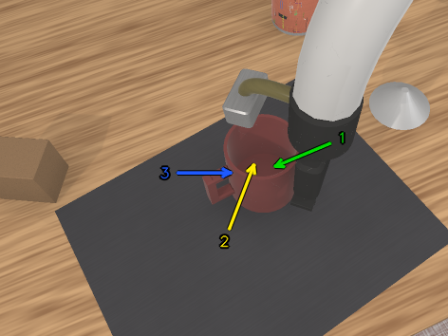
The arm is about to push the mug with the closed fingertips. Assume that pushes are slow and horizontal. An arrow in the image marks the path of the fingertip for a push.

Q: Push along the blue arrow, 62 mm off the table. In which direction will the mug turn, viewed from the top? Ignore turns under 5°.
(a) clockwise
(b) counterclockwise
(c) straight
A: b
